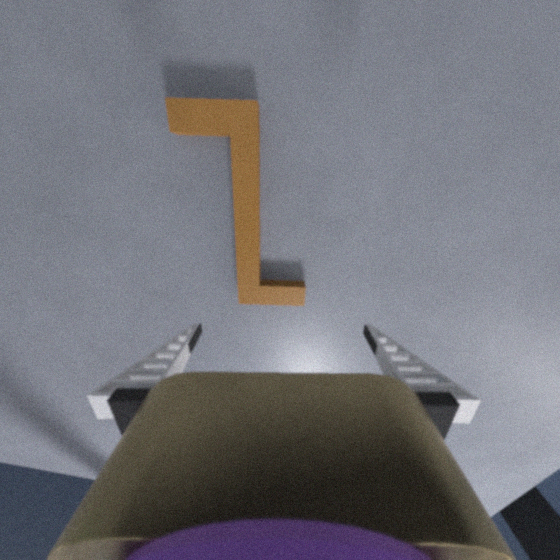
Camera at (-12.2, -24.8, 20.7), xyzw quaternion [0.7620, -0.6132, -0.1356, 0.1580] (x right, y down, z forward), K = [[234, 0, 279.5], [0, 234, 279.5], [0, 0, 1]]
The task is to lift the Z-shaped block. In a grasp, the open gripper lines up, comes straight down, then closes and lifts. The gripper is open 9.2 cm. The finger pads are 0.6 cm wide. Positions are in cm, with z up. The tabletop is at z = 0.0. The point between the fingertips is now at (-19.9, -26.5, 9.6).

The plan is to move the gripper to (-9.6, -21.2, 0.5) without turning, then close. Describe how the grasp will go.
A finger hits the Z-shaped block on the way in.

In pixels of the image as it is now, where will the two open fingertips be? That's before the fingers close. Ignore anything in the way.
(179, 126) and (305, 126)

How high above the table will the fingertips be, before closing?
0.5 cm
